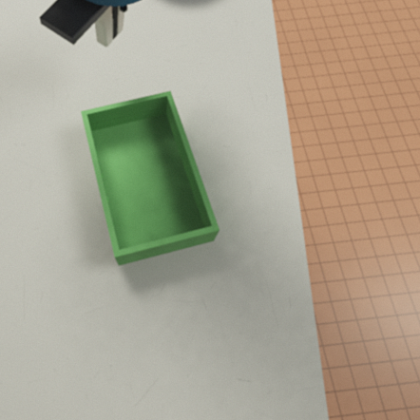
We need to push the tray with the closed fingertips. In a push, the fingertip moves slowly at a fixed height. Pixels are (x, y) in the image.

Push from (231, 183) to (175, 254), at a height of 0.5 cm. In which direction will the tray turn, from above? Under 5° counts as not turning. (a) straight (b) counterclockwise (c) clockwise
c
